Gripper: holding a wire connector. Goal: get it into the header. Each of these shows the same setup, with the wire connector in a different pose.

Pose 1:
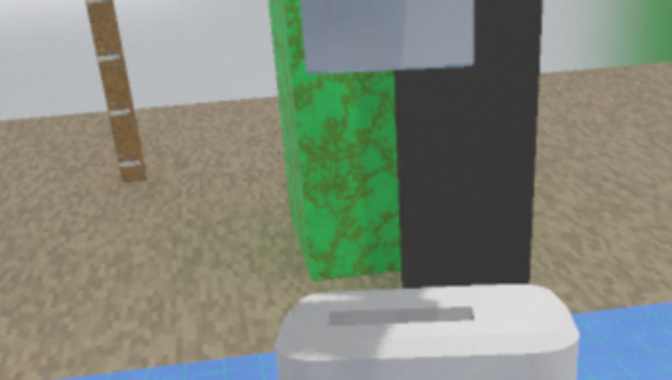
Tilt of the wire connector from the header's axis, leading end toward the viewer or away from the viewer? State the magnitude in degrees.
0.0 degrees
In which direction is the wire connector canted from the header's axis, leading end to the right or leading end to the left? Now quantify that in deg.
0.0 degrees
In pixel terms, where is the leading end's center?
(390, 68)
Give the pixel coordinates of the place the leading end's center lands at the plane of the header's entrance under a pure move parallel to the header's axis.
(400, 315)

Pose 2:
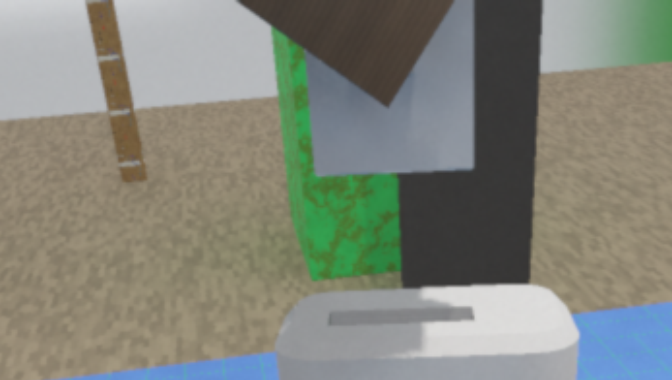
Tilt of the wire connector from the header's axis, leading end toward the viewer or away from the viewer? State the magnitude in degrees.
0.0 degrees
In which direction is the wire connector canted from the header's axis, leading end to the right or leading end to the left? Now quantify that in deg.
0.0 degrees
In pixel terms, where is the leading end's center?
(394, 168)
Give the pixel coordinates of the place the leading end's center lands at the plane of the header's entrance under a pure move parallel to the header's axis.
(400, 315)

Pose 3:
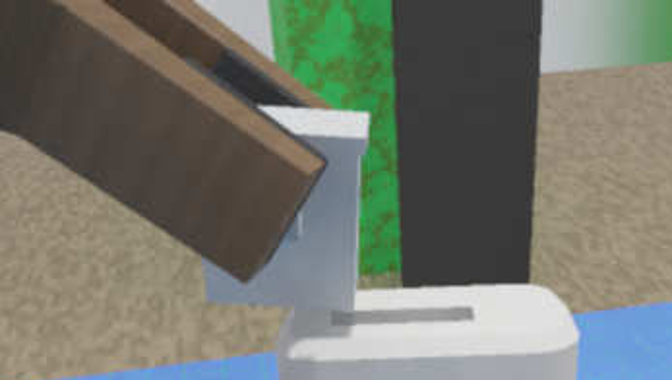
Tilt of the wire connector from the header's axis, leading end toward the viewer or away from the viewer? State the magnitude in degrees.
Away, 17.6 degrees
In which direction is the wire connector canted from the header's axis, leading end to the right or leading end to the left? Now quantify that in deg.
Left, 4.3 degrees
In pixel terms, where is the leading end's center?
(283, 295)
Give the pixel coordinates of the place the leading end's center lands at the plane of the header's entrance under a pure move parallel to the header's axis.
(285, 319)

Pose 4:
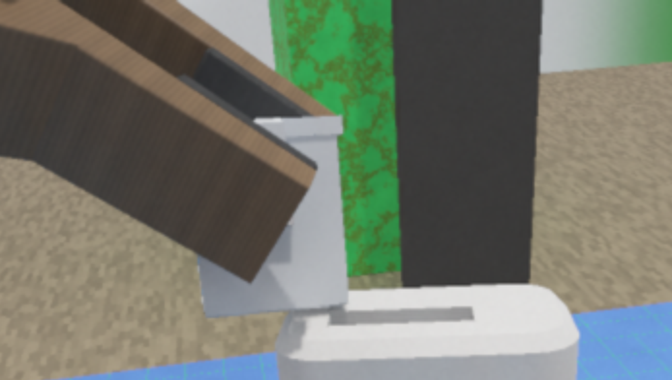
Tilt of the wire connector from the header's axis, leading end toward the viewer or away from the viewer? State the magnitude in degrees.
Toward, 10.2 degrees
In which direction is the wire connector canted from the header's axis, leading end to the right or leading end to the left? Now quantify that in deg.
Right, 0.1 degrees
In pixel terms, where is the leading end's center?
(276, 309)
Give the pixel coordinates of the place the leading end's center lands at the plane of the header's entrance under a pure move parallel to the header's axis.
(276, 315)

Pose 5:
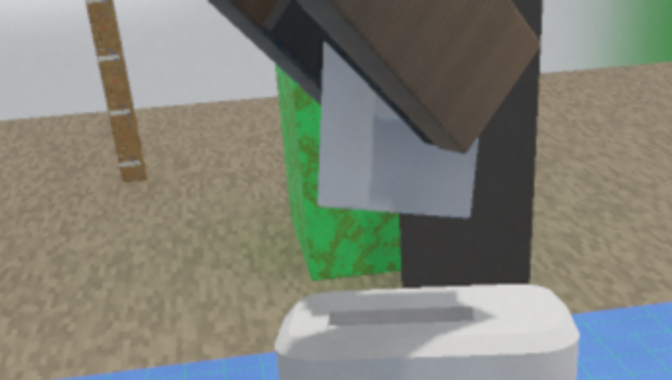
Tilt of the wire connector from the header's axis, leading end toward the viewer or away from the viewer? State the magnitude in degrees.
Toward, 3.5 degrees
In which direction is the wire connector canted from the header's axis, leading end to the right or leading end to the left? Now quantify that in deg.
Left, 6.8 degrees
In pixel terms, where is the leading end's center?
(394, 208)
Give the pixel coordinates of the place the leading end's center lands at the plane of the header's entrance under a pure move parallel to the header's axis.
(398, 310)

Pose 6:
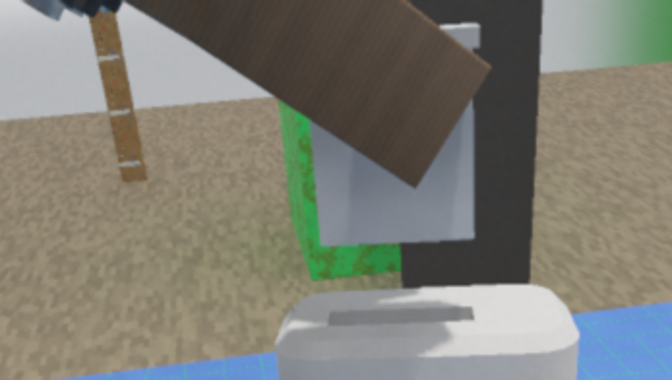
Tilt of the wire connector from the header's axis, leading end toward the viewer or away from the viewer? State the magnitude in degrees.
Away, 0.1 degrees
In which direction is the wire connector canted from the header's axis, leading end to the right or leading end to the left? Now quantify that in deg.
Right, 0.4 degrees
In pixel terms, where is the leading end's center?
(397, 237)
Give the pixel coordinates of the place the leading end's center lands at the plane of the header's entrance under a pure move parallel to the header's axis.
(400, 315)

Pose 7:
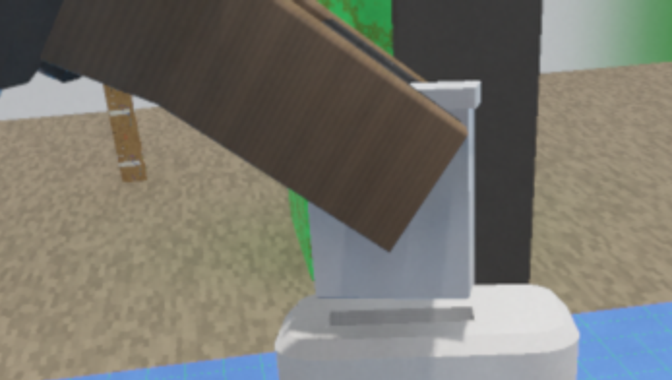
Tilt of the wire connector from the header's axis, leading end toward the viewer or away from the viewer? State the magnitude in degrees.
0.0 degrees
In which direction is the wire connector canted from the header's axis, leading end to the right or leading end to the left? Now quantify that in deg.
0.0 degrees
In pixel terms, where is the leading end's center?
(395, 292)
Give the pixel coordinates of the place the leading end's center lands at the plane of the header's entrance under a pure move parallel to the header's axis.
(397, 329)

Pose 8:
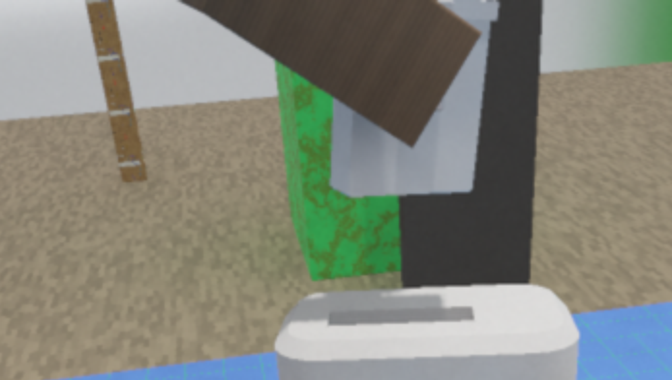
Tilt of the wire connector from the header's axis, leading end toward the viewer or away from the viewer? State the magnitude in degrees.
Away, 0.4 degrees
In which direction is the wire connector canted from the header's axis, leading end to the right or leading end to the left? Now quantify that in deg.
Left, 6.6 degrees
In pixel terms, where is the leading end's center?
(402, 190)
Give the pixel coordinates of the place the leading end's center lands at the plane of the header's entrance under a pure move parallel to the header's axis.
(405, 287)
